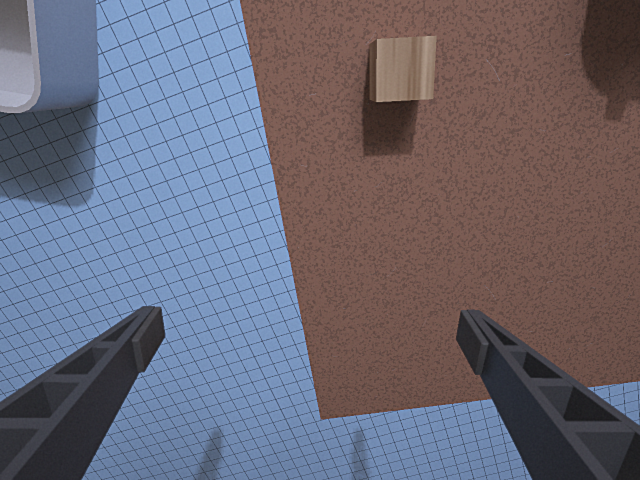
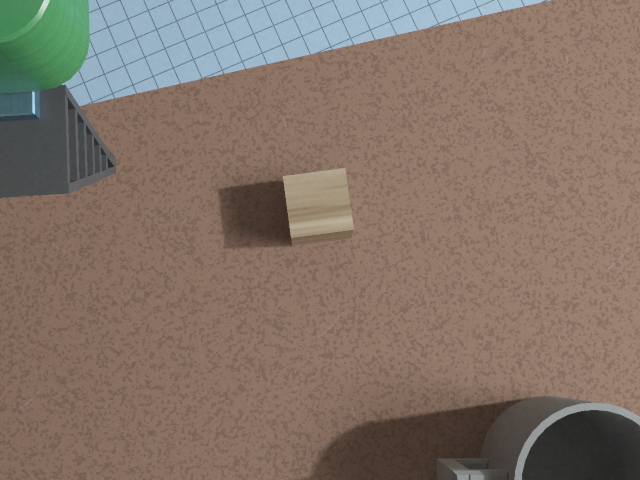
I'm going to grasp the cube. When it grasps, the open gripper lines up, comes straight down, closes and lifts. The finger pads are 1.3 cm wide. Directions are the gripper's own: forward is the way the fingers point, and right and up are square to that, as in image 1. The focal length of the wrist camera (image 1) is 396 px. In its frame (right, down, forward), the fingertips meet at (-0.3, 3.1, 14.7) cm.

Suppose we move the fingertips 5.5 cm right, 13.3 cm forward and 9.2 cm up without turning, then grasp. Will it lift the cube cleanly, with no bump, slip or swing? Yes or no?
No

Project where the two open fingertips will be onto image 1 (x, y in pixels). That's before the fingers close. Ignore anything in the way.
(317, 65) and (498, 69)

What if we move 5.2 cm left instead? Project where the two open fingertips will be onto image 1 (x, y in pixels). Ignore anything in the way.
(20, 319) and (317, 322)

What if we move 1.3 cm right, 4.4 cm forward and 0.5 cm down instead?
(224, 279) and (451, 282)

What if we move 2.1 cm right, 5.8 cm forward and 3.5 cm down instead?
(249, 316) and (451, 318)

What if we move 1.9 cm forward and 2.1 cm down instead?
(185, 337) and (436, 339)
